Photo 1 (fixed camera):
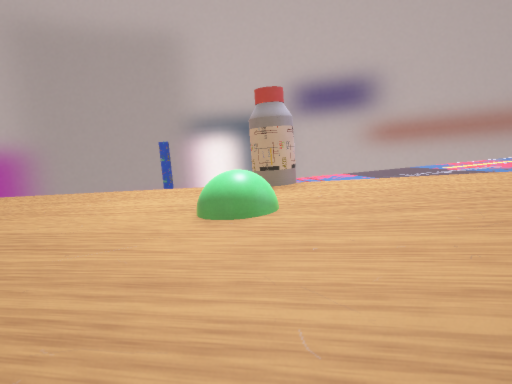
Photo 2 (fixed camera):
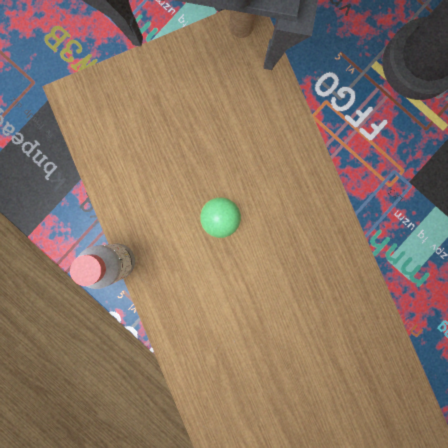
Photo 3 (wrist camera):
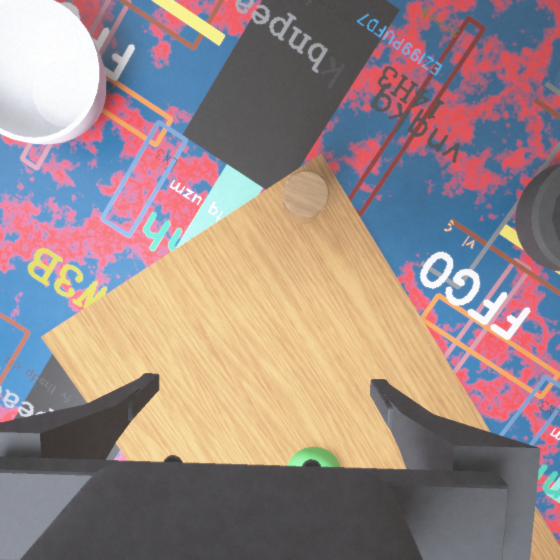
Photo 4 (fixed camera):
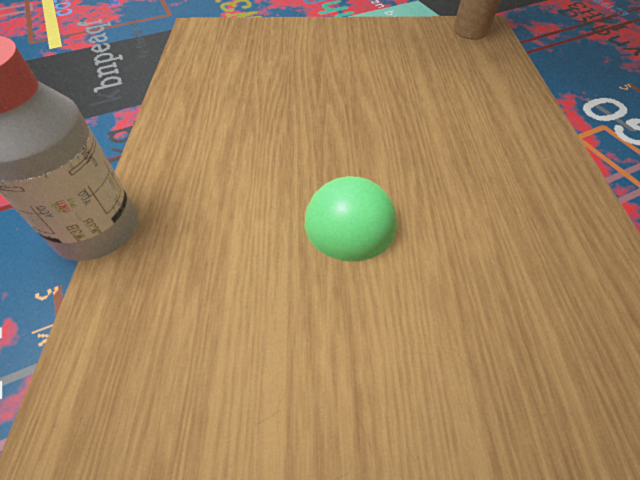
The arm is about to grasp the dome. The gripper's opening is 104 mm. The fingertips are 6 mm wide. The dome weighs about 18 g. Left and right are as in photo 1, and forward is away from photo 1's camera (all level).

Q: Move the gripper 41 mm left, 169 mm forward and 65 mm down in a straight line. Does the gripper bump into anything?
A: No
